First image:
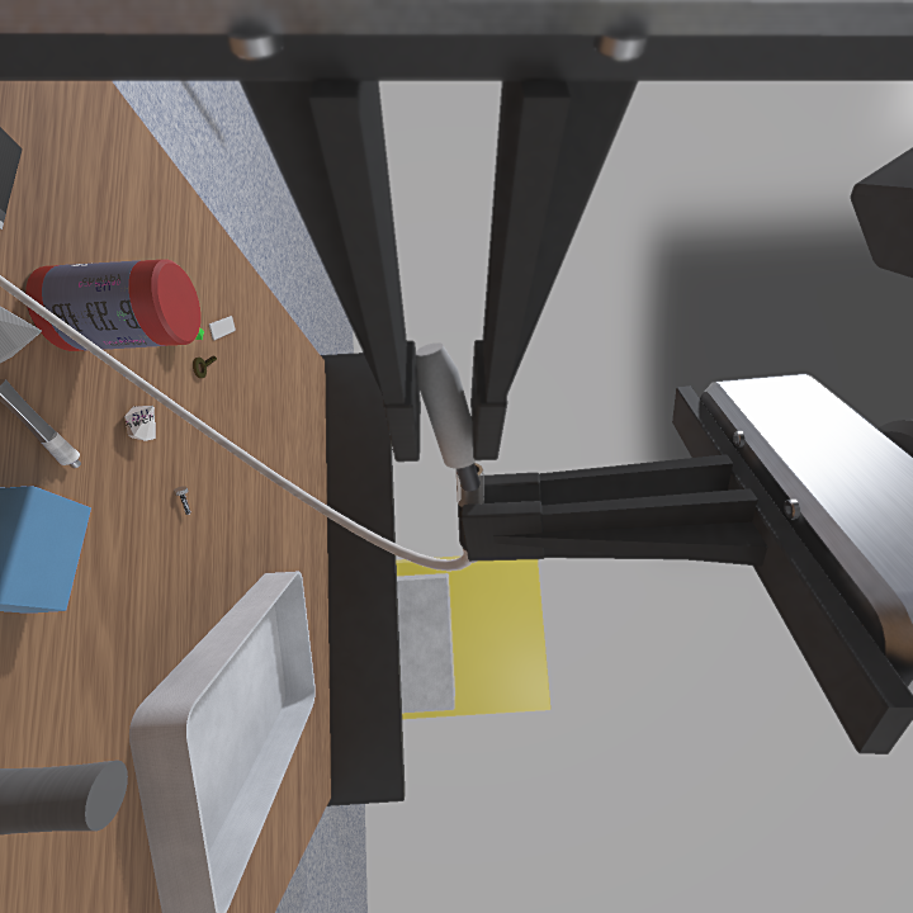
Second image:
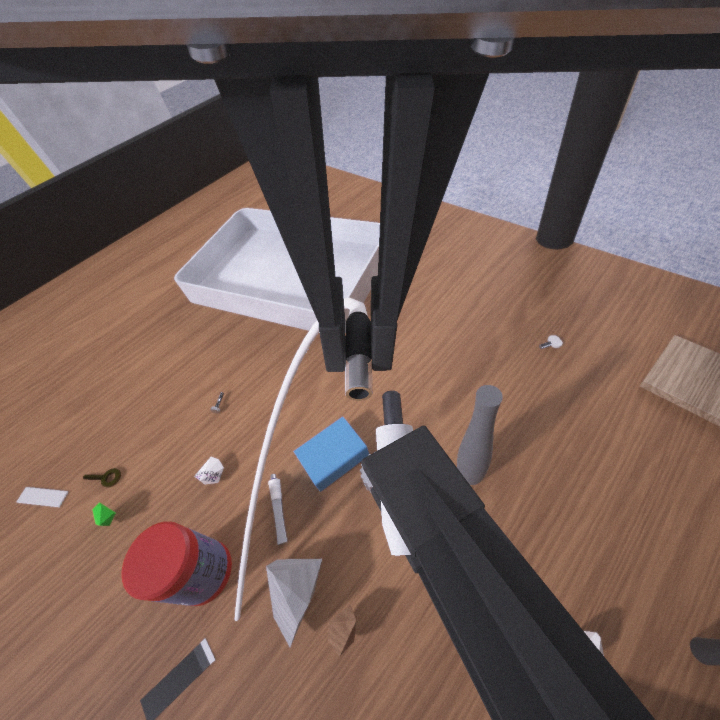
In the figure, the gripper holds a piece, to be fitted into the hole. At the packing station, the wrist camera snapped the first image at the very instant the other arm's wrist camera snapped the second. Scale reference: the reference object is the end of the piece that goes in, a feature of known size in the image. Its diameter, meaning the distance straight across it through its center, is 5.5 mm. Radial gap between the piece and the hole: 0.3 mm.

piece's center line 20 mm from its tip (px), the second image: (397, 460)
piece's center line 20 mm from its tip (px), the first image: (453, 429)
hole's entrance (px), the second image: (358, 394)
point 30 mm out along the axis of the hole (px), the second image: (359, 494)
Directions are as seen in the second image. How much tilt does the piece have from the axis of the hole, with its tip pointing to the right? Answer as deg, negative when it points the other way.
-2
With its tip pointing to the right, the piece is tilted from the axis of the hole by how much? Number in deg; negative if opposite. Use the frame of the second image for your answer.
-2
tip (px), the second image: (390, 392)
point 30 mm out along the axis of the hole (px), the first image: (467, 379)
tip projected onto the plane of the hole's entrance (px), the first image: (471, 488)
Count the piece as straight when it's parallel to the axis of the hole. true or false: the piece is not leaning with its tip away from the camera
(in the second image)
true
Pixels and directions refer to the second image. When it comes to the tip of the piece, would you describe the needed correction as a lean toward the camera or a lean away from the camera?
Away
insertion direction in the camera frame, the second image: [-0.01, -0.80, 0.60]
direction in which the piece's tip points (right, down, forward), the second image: [-0.05, -0.91, 0.42]
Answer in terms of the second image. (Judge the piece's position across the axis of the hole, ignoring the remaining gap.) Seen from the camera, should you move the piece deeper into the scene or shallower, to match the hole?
Deeper
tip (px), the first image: (471, 487)
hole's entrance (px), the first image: (469, 469)
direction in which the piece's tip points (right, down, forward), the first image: [0.25, 0.80, 0.54]
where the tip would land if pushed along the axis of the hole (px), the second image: (390, 391)
